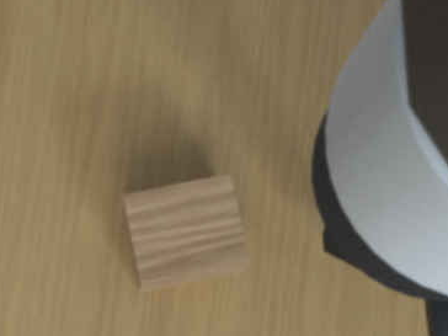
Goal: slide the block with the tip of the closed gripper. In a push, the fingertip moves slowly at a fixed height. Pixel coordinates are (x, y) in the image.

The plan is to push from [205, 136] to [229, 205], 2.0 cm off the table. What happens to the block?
It slides, and turns clockwise by about 25° (seen from above).
